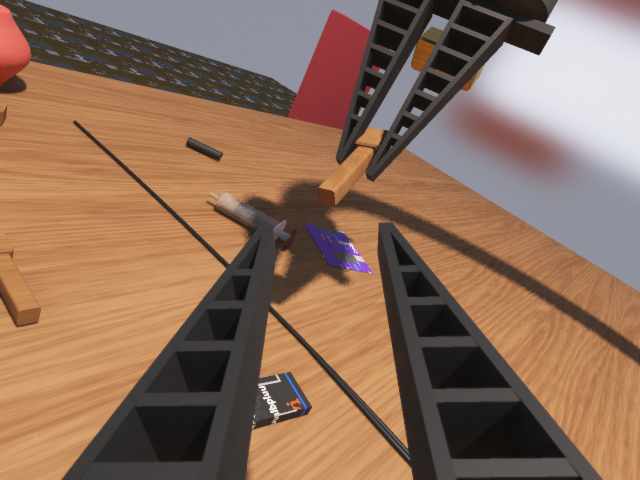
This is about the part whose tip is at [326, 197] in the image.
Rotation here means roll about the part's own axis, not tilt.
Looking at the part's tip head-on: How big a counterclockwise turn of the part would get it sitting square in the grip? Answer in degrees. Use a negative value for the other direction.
-17
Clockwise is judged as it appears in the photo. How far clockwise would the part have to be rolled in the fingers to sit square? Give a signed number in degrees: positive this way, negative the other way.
17
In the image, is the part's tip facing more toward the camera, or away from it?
toward
